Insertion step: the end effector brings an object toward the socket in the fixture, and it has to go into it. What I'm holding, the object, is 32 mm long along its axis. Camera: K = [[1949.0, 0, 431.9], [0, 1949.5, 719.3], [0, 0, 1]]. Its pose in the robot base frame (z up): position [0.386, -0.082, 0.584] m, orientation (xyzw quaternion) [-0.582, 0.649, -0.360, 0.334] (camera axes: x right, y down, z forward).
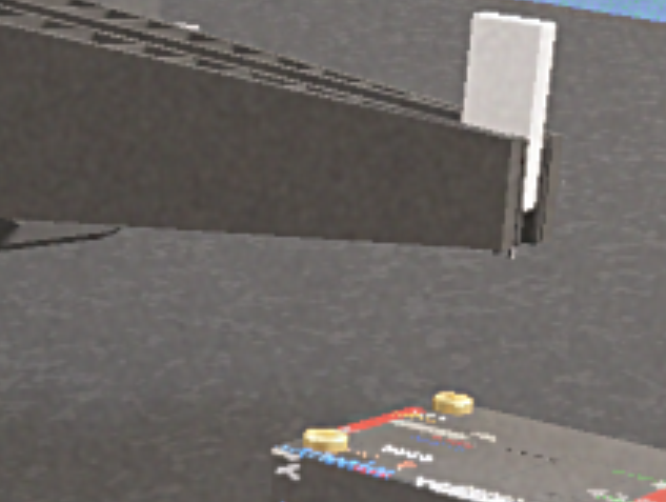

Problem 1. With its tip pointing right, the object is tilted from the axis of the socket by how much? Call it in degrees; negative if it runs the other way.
-1
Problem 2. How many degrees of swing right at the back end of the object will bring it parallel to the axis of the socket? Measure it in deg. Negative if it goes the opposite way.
-1
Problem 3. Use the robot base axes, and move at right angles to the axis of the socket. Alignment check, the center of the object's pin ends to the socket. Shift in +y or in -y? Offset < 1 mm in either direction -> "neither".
-y
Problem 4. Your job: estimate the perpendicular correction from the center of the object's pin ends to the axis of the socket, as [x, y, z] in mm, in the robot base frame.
[1.4, -9.4, -1.3]
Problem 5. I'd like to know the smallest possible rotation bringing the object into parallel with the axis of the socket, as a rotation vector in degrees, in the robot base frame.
[-1, 1, 0]
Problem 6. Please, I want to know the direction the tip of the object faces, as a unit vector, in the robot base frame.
[-0.12, 0.13, -0.99]
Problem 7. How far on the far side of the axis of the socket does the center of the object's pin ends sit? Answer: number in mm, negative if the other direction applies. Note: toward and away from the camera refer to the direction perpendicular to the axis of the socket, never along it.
-3.0
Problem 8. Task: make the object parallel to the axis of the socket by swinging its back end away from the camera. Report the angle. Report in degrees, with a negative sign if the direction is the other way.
1
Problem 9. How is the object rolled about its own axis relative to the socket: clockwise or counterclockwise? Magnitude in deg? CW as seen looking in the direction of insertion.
0°
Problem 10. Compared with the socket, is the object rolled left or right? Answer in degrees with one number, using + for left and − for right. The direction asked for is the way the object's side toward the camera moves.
0
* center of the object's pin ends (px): (488, 252)
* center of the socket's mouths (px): (529, 454)
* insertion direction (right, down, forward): [-0.08, 0.92, 0.38]
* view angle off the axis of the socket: 75°
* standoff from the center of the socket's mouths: 30.1 mm
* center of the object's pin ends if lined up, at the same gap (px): (550, 254)
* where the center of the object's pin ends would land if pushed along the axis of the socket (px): (469, 454)
